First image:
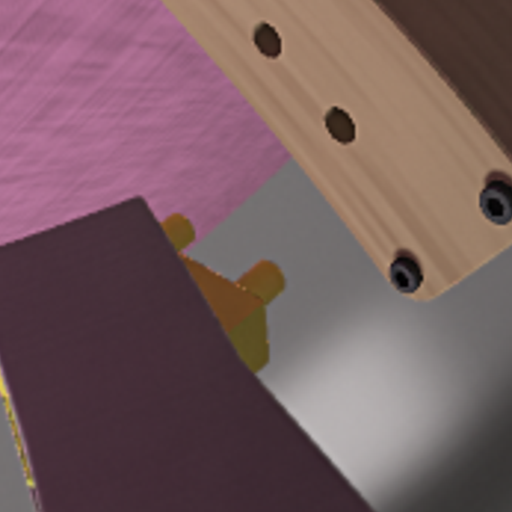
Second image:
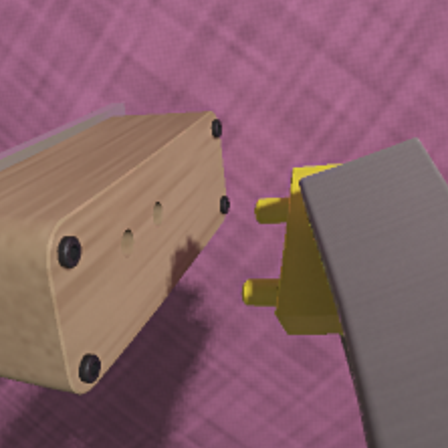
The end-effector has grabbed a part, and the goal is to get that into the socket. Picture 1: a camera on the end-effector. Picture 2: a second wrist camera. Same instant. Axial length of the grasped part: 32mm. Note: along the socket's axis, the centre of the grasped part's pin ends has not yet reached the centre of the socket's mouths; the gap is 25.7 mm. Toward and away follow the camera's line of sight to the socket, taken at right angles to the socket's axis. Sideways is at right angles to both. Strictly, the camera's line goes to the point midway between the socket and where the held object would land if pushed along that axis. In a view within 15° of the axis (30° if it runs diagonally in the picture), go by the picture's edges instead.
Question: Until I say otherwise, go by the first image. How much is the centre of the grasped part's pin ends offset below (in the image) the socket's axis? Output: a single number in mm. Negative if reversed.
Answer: 11.5

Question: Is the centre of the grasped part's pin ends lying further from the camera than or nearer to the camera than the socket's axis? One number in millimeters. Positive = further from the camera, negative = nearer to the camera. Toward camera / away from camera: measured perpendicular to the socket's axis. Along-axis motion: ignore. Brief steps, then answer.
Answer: The first image: leading end at (228, 248), socket at (303, 82)
The second image: leading end at (251, 250), socket at (143, 228)
Let g be the gap along the axis, d the offset away from the first image's camera, and s the offset downward in the first image
s ≈ 11.5 mm
In the first image it looks 18.9 mm out along the axis: 0.77 g + 0.64 d - 0.04 s = 18.9
In the second image it looks 3.9 mm across the axis (down is positive): -0.96 d + 0.26 s = 3.9
Solving: g = 25.9 mm, d = -0.9 mm
Answer: -0.9

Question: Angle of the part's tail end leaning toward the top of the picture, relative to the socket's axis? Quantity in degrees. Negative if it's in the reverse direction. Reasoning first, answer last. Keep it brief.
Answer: Leading end at (228, 248)
10 mm back along its center line: (170, 294)
If it were straight, that would be at (169, 291)
The difference has a component of 3.0 px toward the bottom of the picture
At about 8.03 px/mm, that's 3.0 / 8.03 = 0.4 mm
Its tail end leans asin(0.4 / 10) = 2° that way, so its leading end points toward the top of the picture
Answer: -2

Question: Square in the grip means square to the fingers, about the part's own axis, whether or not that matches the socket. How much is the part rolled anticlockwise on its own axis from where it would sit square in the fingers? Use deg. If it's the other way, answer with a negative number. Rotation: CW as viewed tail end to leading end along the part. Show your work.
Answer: Across its leading end, its midline runs from (174, 219) to (288, 280)
Square in the fingers, that would run from (172, 208) to (288, 291)
So it's rolled about 10° anticlockwise
Answer: 10

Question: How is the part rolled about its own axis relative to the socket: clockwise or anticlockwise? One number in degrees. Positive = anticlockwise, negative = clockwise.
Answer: 39

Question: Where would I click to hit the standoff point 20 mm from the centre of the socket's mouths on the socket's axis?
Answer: (207, 153)

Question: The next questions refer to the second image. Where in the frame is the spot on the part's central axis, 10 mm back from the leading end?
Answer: (306, 249)

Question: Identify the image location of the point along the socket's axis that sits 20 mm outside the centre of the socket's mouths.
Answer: (236, 229)

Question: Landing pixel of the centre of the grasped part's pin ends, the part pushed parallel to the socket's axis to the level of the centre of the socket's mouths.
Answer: (120, 246)

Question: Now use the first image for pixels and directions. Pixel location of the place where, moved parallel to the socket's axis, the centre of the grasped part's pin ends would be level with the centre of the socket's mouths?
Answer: (352, 146)
